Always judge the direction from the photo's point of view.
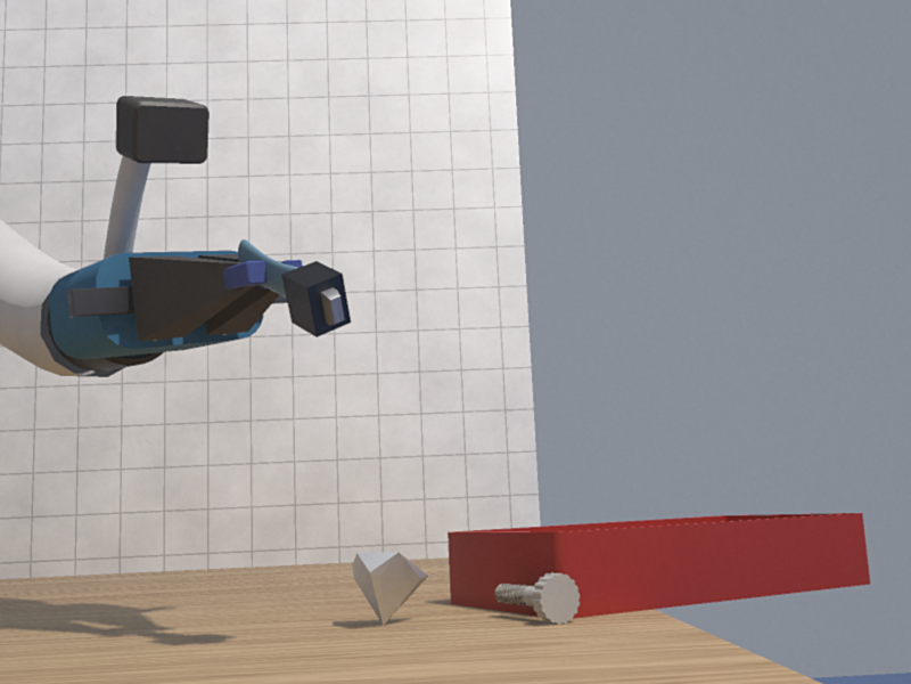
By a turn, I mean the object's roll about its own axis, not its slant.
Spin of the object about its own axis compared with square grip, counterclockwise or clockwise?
counterclockwise
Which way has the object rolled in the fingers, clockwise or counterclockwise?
counterclockwise
